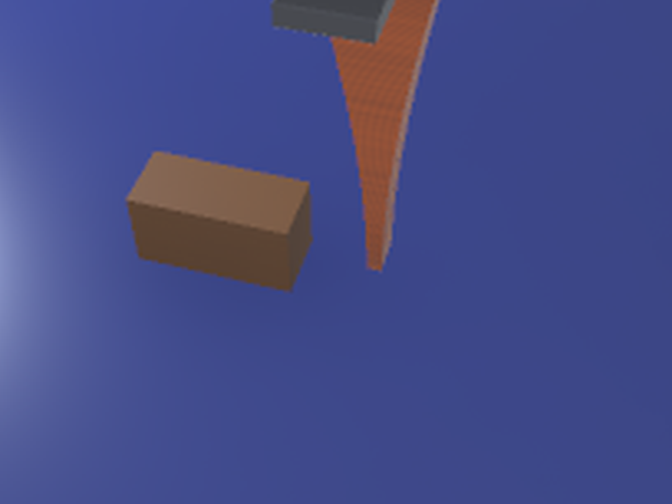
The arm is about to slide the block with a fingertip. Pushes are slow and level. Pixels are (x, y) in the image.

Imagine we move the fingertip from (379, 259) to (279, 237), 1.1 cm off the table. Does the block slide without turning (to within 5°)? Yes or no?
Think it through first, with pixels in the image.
In the image, it goes mostly left.
The center of mass is at (222, 221).
The push's line passes through the center of mass.
Pushing left, through the center of mass, slides it with almost no turn.
Answer: Yes
